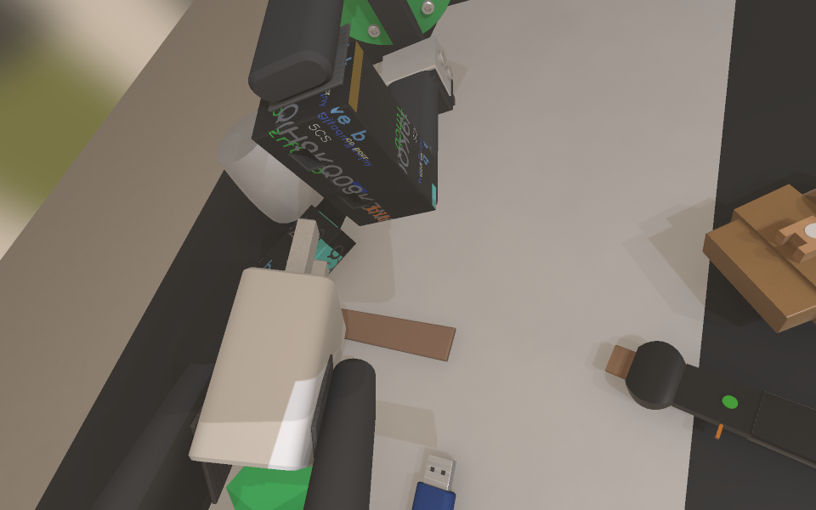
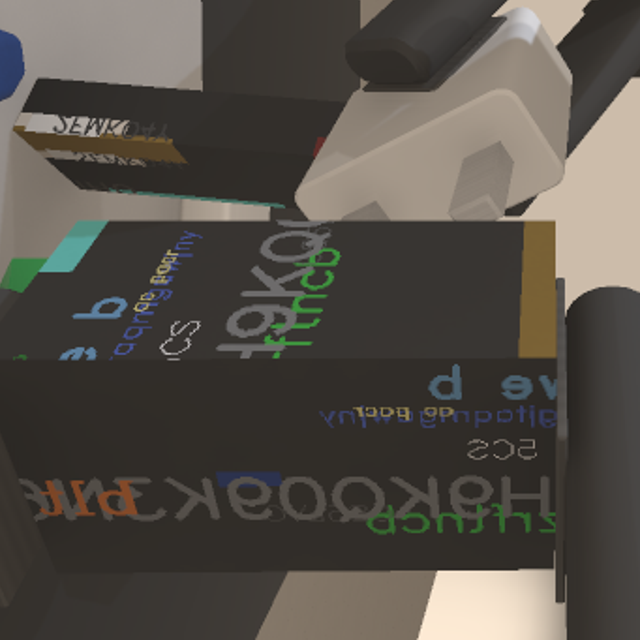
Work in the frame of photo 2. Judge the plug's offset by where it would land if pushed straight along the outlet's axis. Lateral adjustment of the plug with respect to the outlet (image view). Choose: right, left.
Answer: Left
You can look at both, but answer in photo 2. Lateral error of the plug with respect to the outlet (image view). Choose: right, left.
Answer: Right
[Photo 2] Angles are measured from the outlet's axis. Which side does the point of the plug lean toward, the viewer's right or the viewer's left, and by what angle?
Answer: The viewer's left, 4°
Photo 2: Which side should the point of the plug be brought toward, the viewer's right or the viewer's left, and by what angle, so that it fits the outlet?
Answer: The viewer's right, 4°
